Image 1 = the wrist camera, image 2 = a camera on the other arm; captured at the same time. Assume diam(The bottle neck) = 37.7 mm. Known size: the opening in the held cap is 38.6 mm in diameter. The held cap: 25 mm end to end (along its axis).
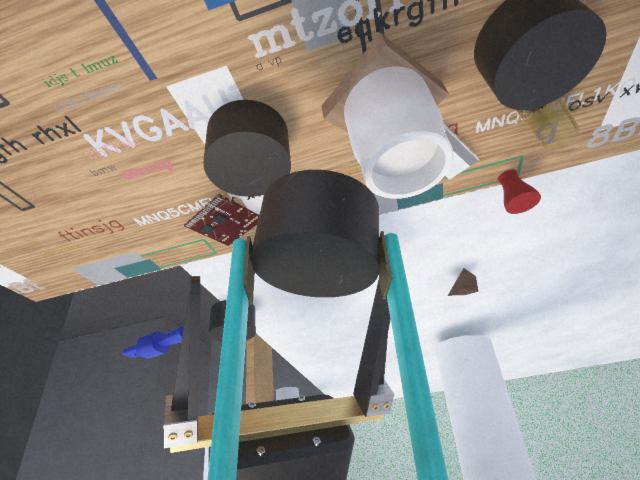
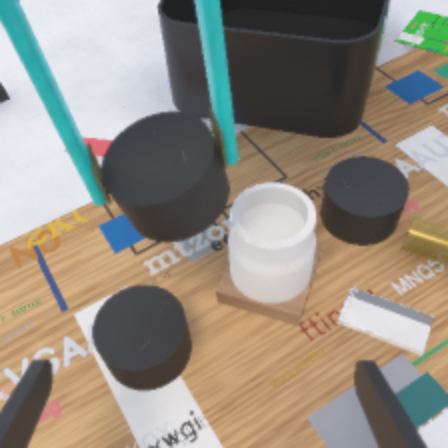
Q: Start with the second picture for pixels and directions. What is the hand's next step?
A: Tilt the held cap's rear end 10° right and 5° away from the camera, pivoting on its leading end. Move the held cap 40 mm right and 6 mm away from the camera. Then push it straight on.
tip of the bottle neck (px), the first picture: (408, 169)
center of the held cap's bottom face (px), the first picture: (320, 210)
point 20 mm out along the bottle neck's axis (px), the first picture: (421, 204)
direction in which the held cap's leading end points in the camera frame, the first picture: [0.10, -0.82, 0.56]
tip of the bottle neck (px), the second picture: (272, 213)
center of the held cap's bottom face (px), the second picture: (177, 196)
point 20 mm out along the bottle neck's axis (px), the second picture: (274, 181)
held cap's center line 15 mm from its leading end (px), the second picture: (165, 173)
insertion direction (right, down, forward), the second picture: [0.08, 0.58, 0.81]
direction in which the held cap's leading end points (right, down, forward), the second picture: [0.25, 0.49, 0.83]
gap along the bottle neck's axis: 22 mm
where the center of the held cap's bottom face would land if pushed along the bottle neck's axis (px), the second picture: (183, 229)
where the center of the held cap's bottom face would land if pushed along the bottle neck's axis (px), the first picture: (314, 169)
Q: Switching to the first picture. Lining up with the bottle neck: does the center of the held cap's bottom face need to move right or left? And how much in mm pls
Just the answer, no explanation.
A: 37 mm right
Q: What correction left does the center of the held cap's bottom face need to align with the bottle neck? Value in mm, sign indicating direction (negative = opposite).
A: -37
